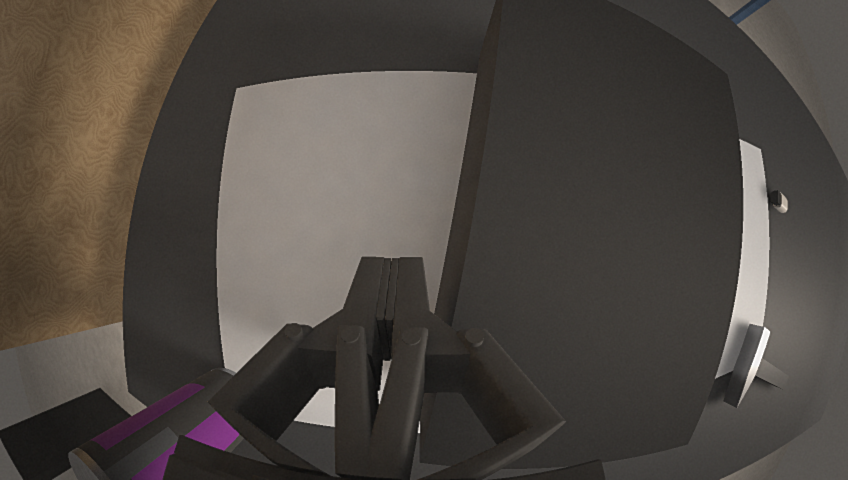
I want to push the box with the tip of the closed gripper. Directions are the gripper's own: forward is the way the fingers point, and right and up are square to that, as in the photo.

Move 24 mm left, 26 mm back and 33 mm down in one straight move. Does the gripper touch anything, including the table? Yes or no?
No

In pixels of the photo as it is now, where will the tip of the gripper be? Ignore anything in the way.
(332, 387)
